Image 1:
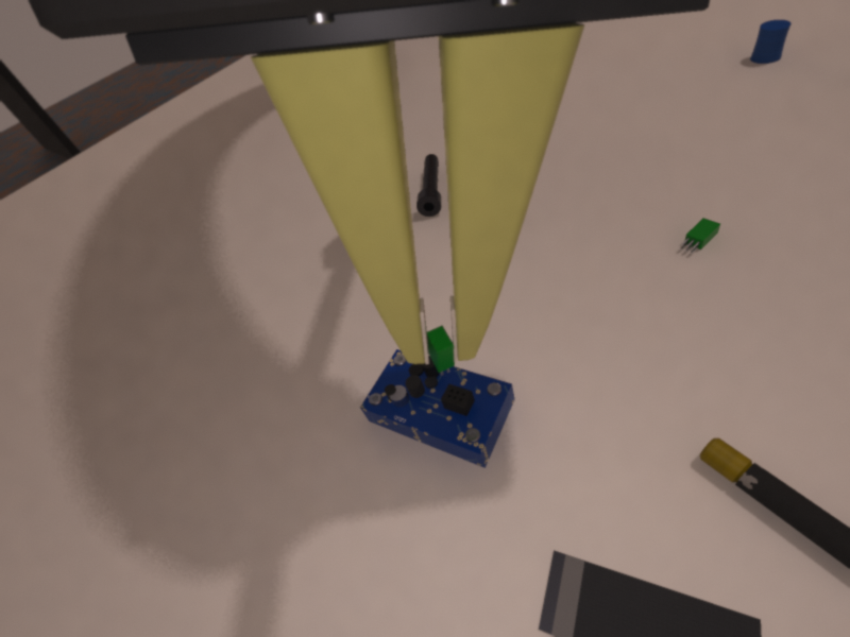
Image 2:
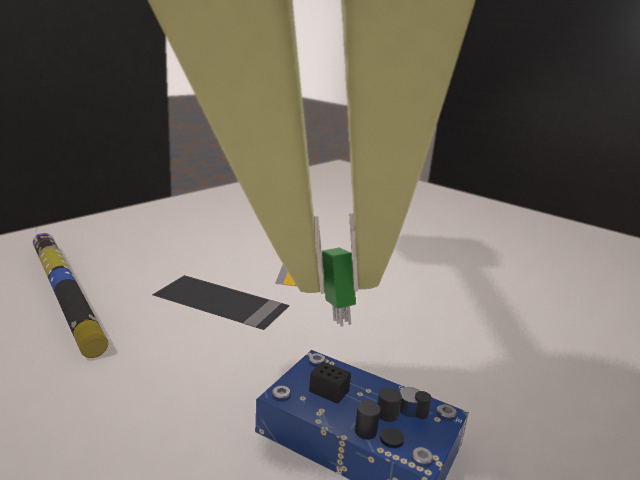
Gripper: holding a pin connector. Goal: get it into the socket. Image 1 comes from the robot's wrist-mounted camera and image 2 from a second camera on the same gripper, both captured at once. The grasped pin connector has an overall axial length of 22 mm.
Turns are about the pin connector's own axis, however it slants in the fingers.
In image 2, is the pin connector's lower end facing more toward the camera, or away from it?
away

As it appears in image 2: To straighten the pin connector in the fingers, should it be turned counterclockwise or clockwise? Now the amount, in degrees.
clockwise, 23°

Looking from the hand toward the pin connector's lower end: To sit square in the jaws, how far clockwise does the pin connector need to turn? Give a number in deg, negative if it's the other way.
23
